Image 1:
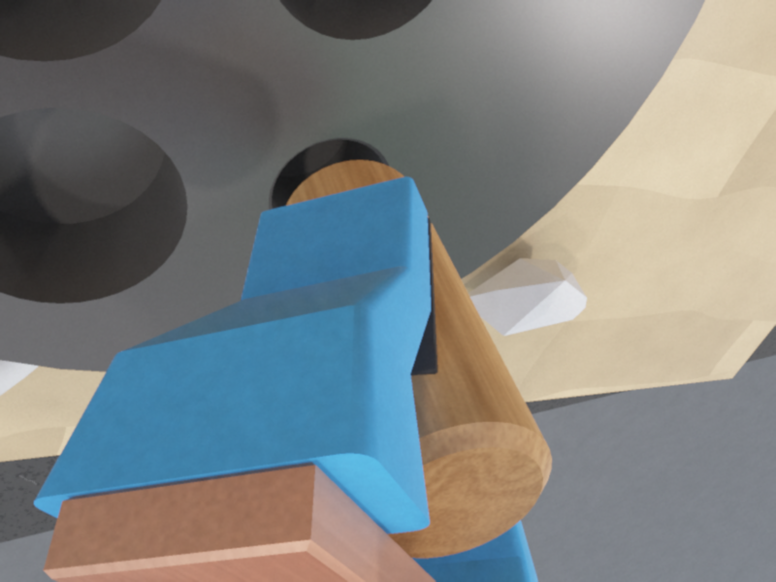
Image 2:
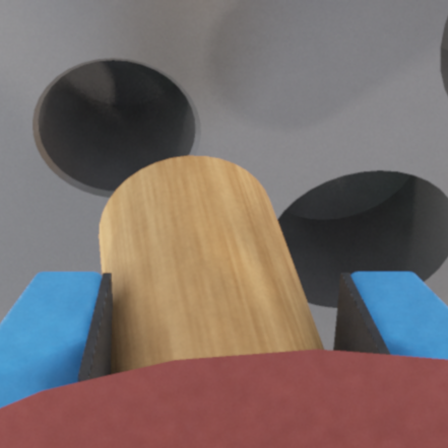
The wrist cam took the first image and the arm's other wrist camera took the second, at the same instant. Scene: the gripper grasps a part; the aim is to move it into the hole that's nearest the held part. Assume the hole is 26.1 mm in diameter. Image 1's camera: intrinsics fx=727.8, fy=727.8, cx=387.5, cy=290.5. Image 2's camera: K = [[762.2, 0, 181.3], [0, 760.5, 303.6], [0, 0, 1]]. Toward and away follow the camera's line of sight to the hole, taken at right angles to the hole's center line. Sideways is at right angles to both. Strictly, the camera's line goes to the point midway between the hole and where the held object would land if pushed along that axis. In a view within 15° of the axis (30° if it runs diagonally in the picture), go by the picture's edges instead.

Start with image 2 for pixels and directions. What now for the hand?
Tilt the part's rear end 6° left and 5° away from the camera, pivoting on its tip. Move the part 11 mm left and 1 mm towards the camera. Then push it straight in.
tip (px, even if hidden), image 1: [349, 216]
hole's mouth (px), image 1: [331, 194]
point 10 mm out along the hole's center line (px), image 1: [346, 222]
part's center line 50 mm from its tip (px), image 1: [426, 420]
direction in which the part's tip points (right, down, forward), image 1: [-0.25, -0.62, 0.74]
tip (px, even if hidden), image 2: [185, 222]
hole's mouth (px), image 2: [117, 133]
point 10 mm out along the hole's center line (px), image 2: [115, 171]
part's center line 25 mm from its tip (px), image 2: [211, 342]
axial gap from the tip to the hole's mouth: 21 mm
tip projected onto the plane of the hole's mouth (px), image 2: [181, 138]
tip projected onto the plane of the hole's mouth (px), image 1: [316, 156]
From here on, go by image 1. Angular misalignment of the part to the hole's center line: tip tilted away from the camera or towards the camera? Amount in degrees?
away, 6°
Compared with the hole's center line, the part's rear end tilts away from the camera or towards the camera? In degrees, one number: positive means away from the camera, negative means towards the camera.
-6
